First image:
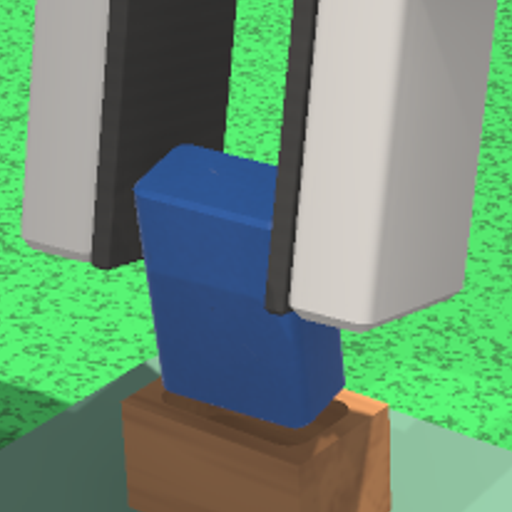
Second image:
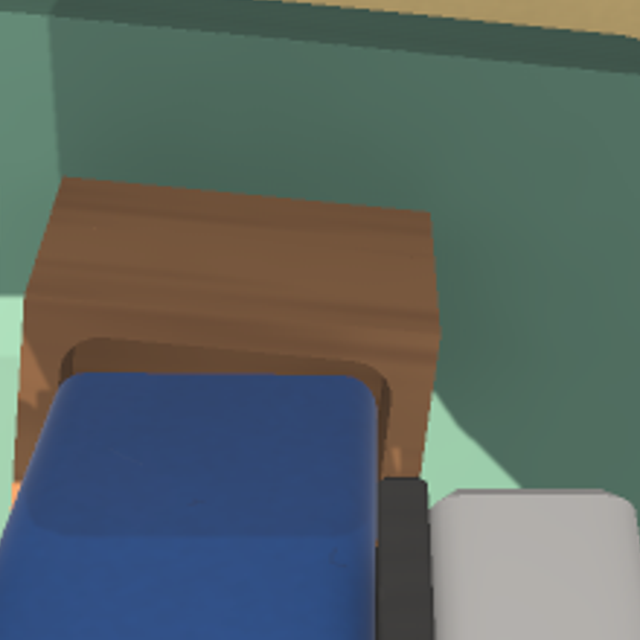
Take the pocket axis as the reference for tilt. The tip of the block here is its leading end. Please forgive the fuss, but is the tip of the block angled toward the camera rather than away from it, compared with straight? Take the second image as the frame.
No
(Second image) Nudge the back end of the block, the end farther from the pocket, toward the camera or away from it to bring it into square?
Away from it
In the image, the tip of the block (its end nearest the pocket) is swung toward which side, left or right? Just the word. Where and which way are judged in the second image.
right
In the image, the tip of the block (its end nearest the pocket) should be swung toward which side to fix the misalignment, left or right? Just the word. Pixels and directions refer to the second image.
left
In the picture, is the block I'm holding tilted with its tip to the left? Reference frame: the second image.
No
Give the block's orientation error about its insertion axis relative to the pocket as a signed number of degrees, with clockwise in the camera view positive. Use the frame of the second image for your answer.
-6.2°
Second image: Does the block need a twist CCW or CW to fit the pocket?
It needs a 6.2° twist CW.
